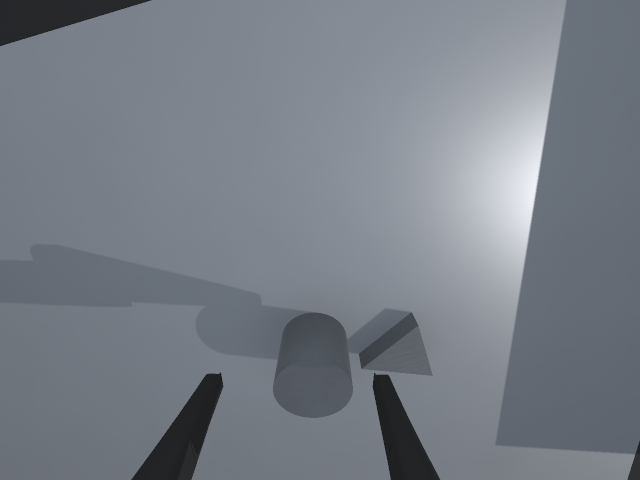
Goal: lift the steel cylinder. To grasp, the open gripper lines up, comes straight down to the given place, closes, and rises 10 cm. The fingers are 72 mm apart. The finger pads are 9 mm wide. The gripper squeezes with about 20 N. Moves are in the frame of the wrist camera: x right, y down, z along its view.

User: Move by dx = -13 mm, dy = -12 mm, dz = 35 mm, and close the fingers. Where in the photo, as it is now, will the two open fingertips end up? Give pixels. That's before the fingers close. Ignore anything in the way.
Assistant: (220, 330) and (340, 330)

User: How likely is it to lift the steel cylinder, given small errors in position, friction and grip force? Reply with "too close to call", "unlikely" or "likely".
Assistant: unlikely
